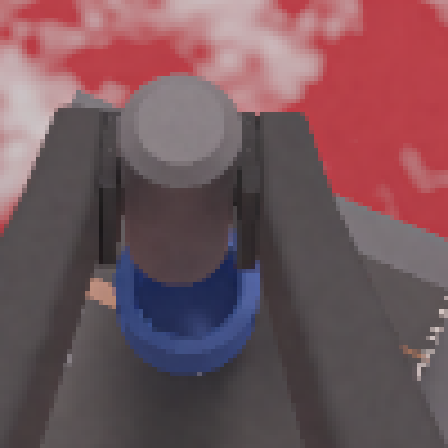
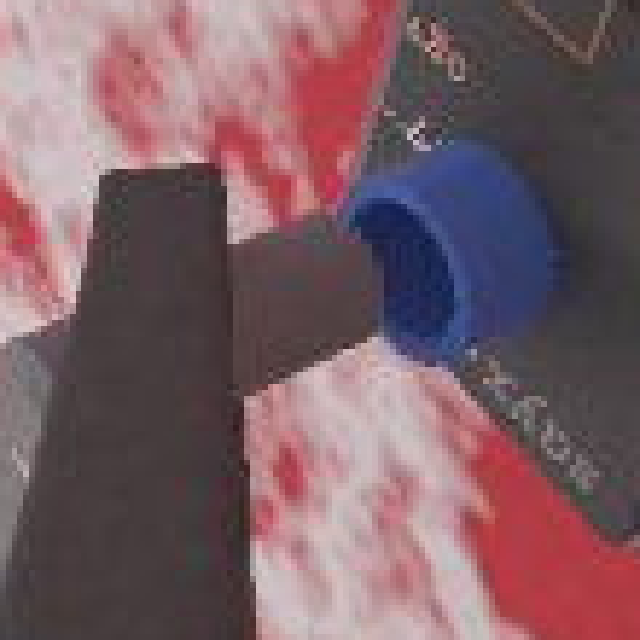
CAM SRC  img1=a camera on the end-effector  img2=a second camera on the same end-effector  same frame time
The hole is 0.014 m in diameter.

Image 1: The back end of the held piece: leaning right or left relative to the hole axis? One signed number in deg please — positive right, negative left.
+1
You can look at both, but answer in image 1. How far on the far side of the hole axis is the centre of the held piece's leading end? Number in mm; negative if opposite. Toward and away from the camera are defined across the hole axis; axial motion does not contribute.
+5.5
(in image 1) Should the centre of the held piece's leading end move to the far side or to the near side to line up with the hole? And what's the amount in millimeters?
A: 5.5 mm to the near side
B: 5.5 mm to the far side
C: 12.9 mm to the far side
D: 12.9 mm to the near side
A
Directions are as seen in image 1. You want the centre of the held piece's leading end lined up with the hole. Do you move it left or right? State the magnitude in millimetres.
1.3 mm right
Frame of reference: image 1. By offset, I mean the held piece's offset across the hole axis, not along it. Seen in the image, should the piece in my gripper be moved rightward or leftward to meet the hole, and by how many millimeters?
Rightward, 1.3 mm
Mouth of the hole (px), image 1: x=187, y=283
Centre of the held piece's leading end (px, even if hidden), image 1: x=177, y=240
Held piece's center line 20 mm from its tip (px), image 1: x=179, y=184
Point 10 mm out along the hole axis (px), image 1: x=187, y=258
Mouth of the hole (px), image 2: x=400, y=272
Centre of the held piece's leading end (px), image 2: x=354, y=268
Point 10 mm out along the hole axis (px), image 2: x=318, y=311
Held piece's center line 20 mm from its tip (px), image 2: x=186, y=345
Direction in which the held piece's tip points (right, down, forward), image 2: [0.82, -0.36, 0.46]
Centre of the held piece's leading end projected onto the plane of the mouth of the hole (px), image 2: x=364, y=263
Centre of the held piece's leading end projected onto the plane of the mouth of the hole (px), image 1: x=177, y=243
